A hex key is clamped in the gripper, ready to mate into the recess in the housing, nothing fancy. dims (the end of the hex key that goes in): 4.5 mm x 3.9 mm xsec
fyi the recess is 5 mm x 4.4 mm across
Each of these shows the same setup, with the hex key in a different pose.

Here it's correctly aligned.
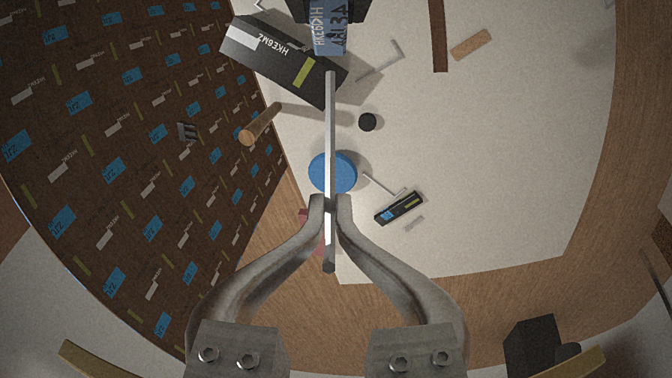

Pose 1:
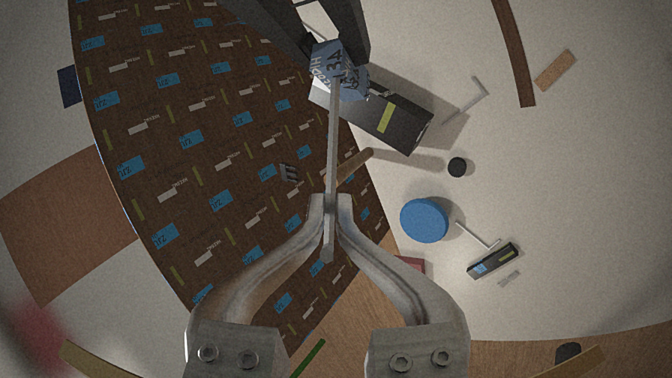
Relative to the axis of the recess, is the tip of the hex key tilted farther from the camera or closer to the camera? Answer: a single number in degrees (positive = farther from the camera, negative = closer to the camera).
-0.4
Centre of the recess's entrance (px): (338,82)
